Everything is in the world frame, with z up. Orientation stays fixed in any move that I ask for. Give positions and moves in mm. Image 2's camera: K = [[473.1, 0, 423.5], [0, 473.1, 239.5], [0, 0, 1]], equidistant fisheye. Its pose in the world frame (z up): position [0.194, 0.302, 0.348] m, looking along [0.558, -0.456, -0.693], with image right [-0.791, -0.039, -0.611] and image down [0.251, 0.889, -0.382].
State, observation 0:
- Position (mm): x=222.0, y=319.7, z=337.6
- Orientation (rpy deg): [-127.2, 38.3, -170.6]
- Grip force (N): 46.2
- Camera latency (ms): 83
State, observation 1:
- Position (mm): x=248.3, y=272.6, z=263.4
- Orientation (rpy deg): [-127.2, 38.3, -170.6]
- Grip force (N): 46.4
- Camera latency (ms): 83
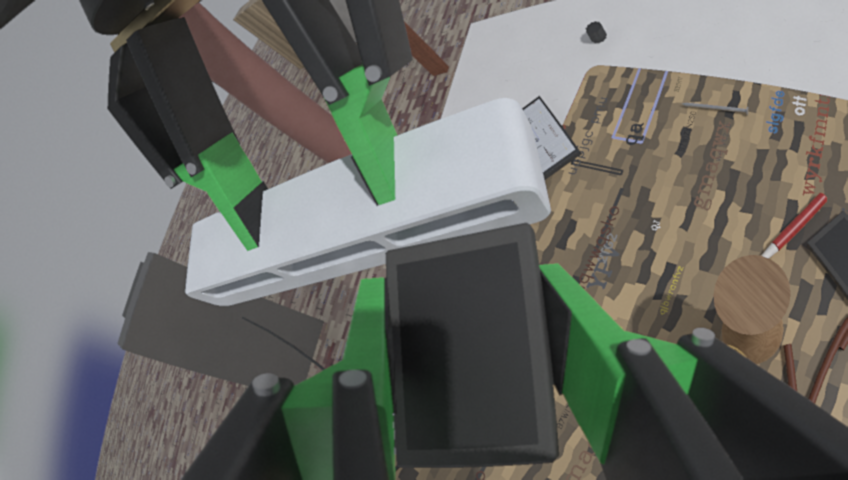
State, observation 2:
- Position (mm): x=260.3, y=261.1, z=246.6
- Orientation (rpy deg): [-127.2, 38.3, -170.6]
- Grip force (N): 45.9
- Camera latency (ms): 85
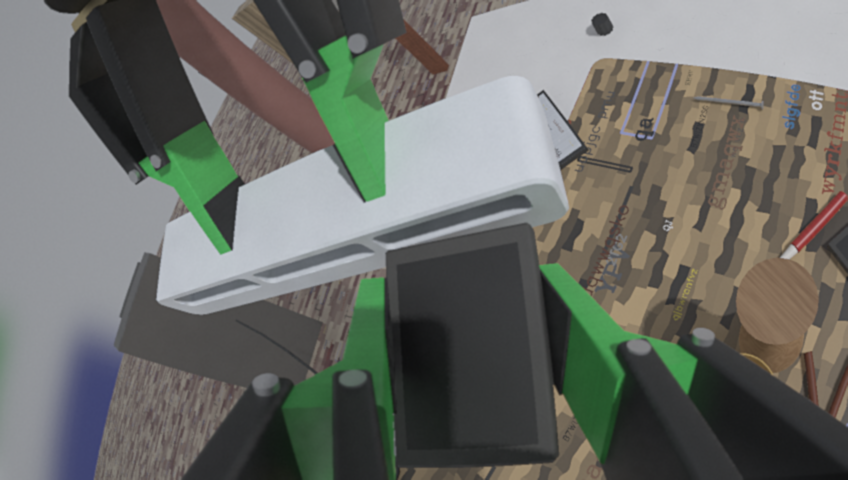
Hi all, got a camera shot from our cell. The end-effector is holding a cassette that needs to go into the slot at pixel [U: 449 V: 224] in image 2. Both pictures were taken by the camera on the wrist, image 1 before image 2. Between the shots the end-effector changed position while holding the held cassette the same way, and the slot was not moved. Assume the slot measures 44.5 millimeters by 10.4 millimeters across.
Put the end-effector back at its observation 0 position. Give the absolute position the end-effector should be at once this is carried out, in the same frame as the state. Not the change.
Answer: x=222.0, y=319.7, z=337.6

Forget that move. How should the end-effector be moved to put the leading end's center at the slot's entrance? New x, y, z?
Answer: x=259.9, y=258.4, z=251.0

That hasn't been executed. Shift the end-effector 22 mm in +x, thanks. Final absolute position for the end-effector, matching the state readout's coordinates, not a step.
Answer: x=282.3, y=261.1, z=246.6
